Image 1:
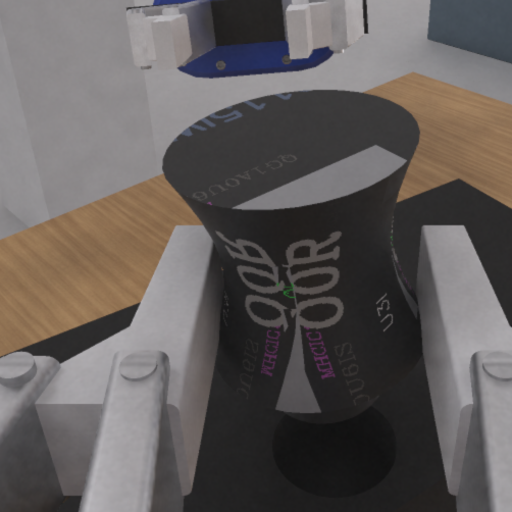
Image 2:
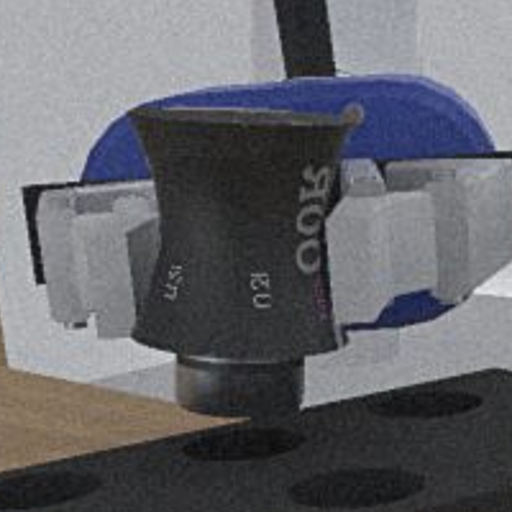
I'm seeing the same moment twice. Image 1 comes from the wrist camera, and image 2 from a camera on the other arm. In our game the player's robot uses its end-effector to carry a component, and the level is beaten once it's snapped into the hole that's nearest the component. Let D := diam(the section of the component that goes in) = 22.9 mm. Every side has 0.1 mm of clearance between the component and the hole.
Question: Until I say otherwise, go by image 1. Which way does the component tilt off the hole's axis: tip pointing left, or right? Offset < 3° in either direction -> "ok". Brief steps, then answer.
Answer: Tip at (327, 377)
30 mm back along its center line: (306, 247)
If it were straight, that would be at (328, 246)
The difference has a component of 21.4 px left
At about 6.08 px/mm, that's 21.4 / 6.08 = 3.5 mm
Its back end leans asin(3.5 / 30) = 7° that way, so its tip points right
So: right

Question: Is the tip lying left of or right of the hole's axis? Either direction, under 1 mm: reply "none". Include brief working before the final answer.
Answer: Tip at (327, 377), hole at (334, 442)
Gap along the axis ≈ 9.3 mm
Pushed straight in, it lands at (327, 412)
Its miss has a component of 7.8 px left
Scale that way ≈ 5.26 px/mm
Offset = 7.8 / 5.26 = 1.5 mm
So: left

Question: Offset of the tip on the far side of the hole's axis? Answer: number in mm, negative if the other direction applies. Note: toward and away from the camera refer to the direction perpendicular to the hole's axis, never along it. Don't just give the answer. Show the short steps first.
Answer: Image 1: tip at (327, 377), hole at (334, 442)
Image 2: tip at (239, 403), hole at (243, 444)
Let g be the gap along the axis, d the offset away from image 1's camera, and s the offset to the right in image 1
s ≈ -1.5 mm
In image 1 it looks 11.5 mm out along the axis: 0.63 g + 0.77 d + 0.01 s = 11.5
In image 2 it looks 7.3 mm out along the axis: 0.97 g - 0.24 d + 0.04 s = 7.3
Solving: g = 9.4 mm, d = 7.3 mm
So: 7.3
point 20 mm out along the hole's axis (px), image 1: (335, 364)
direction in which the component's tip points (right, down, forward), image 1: [0.12, 0.84, 0.53]
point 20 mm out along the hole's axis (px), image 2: (231, 337)
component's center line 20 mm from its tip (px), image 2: (240, 291)
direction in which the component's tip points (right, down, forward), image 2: [-0.04, 0.94, 0.35]
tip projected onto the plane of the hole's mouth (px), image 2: (245, 454)

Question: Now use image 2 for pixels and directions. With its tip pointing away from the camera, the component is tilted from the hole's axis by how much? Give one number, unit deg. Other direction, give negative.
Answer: 1
